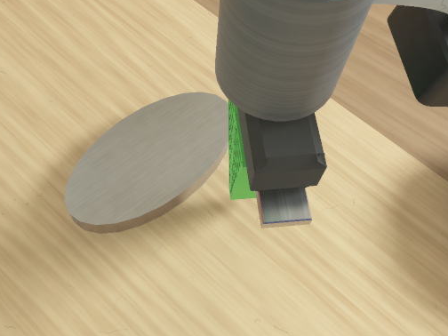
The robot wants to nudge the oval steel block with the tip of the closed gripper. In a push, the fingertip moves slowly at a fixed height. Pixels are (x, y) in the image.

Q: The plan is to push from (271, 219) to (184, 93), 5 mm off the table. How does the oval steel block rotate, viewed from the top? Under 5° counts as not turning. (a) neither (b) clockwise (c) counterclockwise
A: c
